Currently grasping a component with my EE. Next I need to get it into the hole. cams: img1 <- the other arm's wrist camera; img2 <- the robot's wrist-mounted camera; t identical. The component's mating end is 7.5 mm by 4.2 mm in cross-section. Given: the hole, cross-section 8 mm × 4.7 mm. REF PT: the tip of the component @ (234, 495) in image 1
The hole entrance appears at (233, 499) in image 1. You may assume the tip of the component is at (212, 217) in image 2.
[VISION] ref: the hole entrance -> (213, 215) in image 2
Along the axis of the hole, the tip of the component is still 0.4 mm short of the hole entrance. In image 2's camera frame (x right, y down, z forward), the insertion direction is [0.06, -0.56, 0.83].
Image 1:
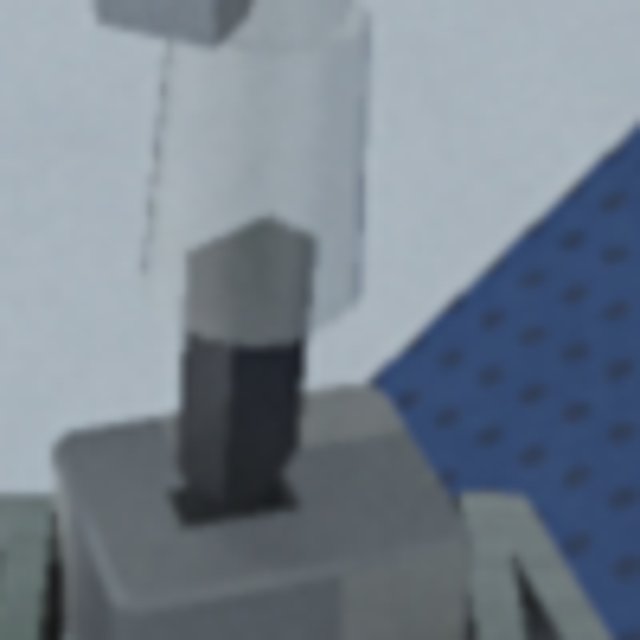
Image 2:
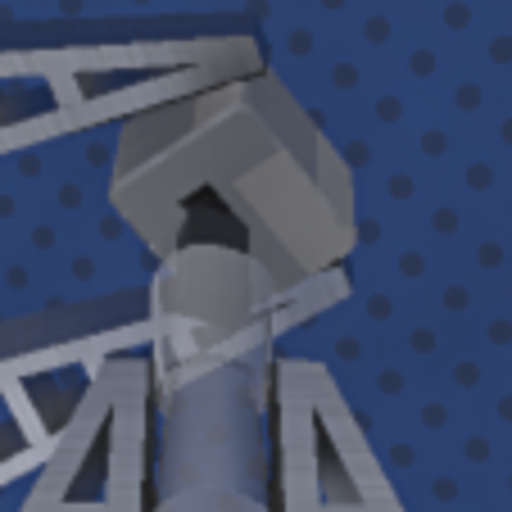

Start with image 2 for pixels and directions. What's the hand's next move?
Swing the component's rear end 3° to the left and 4° toward the viewer, pivoting on its tip. Roll it 32° clockwise, as seen from its rear end. Then push it straight in.
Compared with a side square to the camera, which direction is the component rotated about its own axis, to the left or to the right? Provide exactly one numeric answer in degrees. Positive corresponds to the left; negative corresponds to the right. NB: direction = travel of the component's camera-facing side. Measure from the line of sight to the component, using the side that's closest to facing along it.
-21
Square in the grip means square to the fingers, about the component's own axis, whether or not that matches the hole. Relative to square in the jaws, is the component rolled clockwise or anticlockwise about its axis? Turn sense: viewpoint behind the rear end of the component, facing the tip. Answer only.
Clockwise
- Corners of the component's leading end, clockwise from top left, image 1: (197, 500), (243, 474), (271, 490), (225, 516)
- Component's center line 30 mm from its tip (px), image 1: (265, 68)
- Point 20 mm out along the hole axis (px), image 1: (227, 228)
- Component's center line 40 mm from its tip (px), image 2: (212, 436)
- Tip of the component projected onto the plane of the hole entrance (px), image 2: (212, 216)
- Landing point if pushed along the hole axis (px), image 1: (234, 499)
